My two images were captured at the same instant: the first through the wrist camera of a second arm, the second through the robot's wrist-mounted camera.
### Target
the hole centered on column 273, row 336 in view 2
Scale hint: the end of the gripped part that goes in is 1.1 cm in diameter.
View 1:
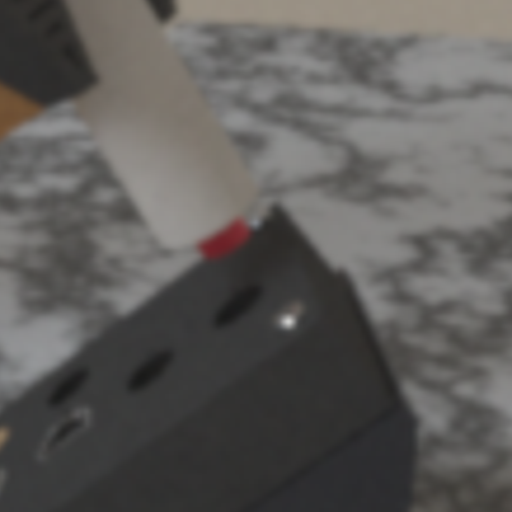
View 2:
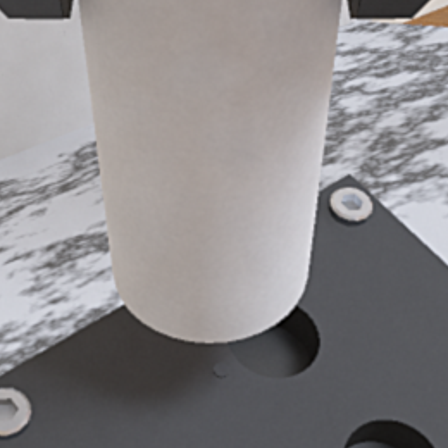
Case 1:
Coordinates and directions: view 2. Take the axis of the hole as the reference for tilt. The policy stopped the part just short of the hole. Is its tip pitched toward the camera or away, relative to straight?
Its tip is pitched toward the camera.

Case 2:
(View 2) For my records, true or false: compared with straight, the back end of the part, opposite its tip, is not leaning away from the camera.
False

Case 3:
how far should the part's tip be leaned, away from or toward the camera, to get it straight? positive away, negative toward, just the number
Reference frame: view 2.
+3°

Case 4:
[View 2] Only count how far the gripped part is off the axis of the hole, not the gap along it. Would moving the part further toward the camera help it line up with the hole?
No

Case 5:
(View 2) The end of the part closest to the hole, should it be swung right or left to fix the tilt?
It should be swung left.

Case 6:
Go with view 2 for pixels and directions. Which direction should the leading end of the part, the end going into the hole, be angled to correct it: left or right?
left

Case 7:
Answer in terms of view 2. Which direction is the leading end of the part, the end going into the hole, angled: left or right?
right

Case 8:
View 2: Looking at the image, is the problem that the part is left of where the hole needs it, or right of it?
It's left of it.

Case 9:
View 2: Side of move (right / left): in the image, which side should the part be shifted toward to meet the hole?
Right
